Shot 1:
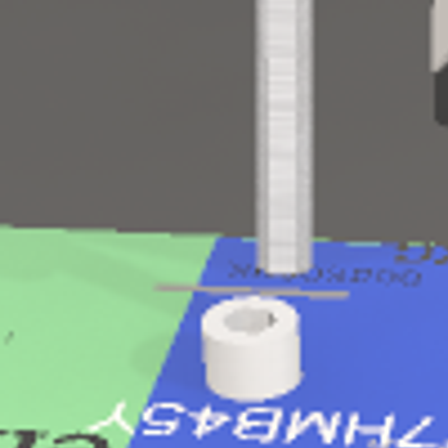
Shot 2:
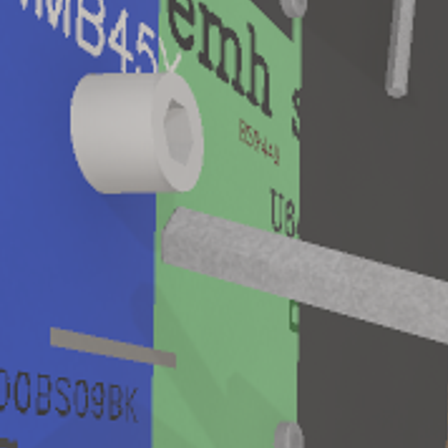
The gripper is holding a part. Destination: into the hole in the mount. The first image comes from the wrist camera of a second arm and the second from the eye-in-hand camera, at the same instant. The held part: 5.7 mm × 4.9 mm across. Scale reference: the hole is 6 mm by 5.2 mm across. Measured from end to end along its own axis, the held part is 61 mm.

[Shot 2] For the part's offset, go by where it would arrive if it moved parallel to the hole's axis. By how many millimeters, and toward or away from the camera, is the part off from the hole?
4.3 mm toward the camera.
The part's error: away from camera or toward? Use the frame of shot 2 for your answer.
Toward the camera.
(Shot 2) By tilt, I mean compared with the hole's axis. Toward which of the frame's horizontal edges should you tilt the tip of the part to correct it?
Toward the bottom edge
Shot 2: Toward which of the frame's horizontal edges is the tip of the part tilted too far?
Toward the top edge
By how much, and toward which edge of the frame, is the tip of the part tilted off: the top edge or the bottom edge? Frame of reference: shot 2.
16° toward the top edge
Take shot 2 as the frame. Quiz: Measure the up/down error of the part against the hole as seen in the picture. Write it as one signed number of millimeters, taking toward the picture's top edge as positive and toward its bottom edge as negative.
-8.7 mm
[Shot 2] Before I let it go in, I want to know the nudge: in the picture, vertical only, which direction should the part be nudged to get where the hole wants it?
Up
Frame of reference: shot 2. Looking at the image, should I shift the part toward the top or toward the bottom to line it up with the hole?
Shift it toward the top of the image.
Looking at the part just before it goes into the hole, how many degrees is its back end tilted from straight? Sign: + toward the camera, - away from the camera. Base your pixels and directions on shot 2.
+4°
